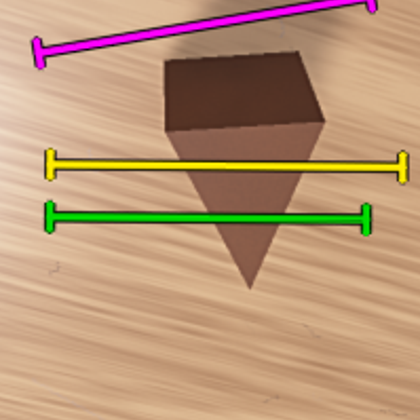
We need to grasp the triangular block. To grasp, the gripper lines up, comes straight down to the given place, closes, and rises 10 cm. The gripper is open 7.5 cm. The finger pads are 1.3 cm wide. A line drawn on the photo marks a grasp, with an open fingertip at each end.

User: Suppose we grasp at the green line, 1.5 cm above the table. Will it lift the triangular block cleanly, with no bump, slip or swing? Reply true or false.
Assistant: true
